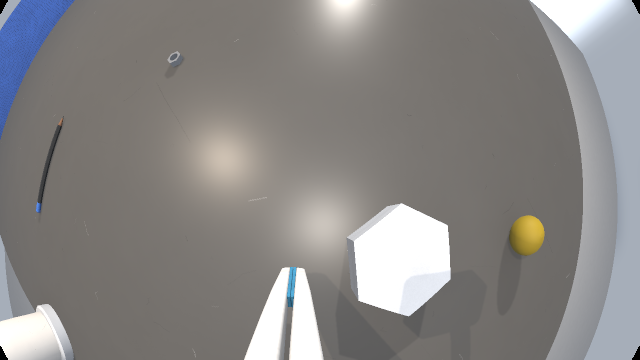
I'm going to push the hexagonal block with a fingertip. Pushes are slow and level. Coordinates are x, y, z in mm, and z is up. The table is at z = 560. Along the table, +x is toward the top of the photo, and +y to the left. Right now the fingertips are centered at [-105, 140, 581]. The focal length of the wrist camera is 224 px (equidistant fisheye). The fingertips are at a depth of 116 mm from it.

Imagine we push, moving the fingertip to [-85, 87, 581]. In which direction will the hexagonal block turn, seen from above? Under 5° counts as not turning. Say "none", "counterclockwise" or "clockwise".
clockwise
